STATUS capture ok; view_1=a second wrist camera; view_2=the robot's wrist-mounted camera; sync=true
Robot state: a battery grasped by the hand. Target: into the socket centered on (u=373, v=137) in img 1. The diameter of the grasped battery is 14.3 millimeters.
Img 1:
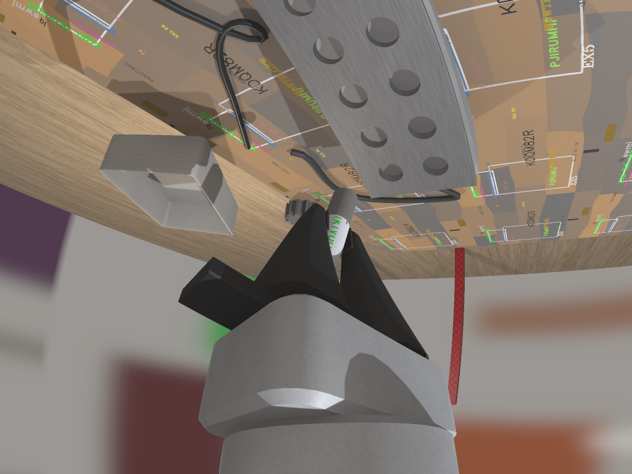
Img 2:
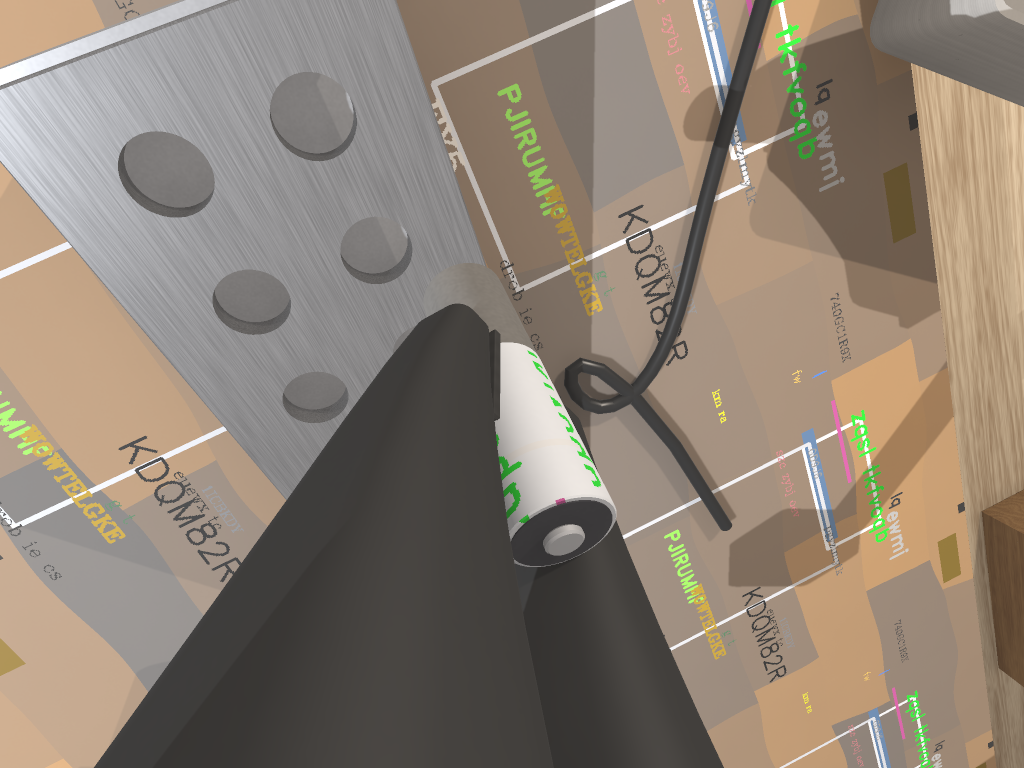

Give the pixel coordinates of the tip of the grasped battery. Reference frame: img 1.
[345, 197]

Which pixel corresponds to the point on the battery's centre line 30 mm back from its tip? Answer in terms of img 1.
[332, 235]

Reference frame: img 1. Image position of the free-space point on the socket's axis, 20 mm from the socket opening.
[368, 158]

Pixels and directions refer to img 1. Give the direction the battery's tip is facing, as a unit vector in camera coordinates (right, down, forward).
[0.28, -0.73, 0.63]

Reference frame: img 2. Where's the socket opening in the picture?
[377, 251]

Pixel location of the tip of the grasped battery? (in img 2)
[463, 296]

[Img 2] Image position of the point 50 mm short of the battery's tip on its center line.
[562, 535]

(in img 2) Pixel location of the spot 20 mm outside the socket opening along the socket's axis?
[390, 287]

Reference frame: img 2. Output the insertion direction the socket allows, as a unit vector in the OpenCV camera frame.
[-0.31, -0.56, 0.77]

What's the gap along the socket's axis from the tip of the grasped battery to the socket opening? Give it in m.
0.0445 m

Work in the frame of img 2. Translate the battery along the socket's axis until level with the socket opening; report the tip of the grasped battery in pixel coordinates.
[415, 212]

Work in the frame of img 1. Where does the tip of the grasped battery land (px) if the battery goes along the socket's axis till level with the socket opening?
[360, 147]

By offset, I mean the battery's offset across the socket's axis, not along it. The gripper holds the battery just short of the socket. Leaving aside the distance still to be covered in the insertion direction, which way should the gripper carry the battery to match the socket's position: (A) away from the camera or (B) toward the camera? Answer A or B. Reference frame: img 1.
B

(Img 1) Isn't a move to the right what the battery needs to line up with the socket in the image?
Yes

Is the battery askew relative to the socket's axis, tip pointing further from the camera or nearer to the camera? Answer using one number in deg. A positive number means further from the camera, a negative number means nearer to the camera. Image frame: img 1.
+8

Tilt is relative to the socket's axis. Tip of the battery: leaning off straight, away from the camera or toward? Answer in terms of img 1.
Away
